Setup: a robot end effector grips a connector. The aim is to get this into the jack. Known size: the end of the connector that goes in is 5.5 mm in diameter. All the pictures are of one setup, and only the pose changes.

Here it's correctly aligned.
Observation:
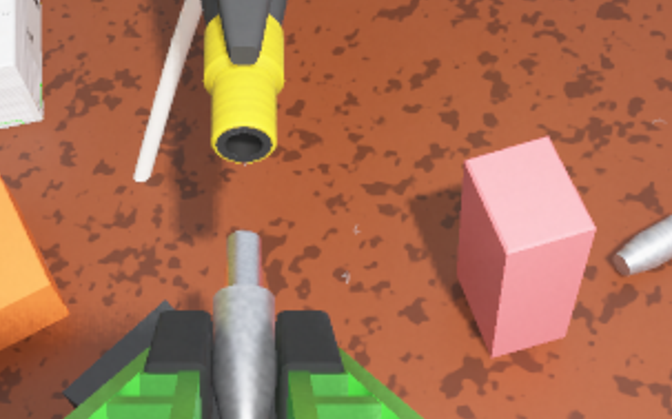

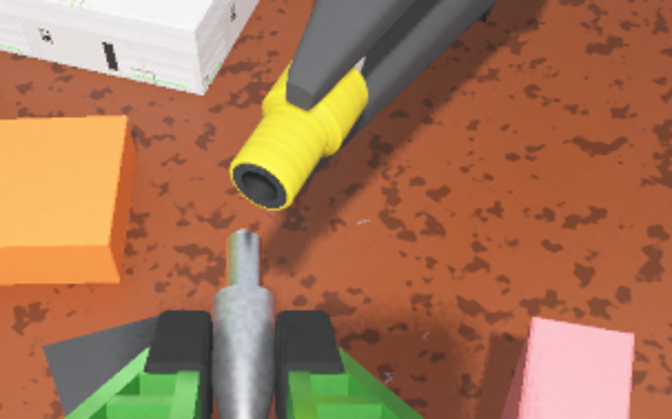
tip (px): (243, 236)
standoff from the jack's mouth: 4 mm

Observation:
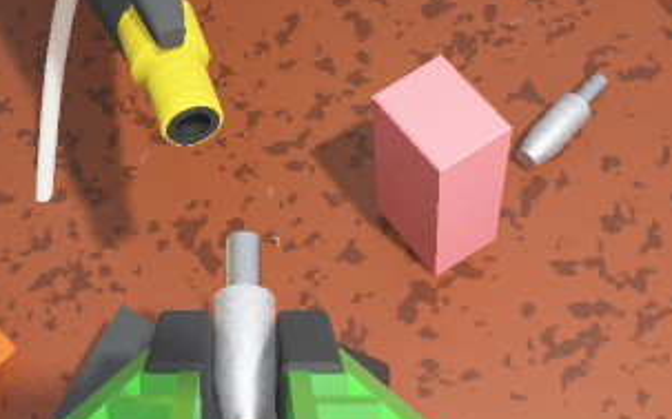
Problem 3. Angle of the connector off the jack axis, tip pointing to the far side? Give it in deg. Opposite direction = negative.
4
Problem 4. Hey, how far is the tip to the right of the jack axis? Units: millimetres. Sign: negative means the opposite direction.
2
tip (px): (243, 236)
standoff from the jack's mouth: 23 mm

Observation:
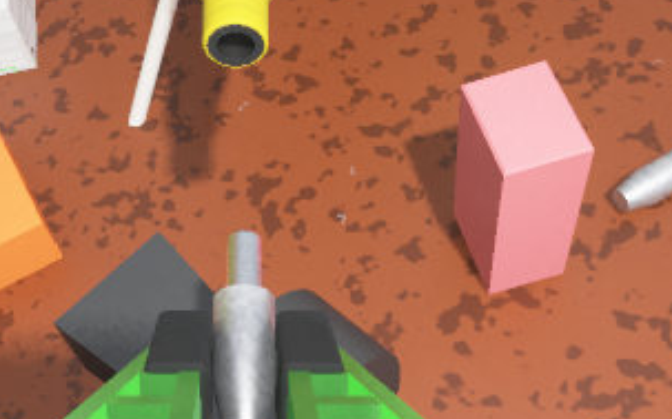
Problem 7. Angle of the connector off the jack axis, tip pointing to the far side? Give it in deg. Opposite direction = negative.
0
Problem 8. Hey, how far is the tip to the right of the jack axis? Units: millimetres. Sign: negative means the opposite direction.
1
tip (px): (243, 236)
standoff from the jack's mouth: 30 mm
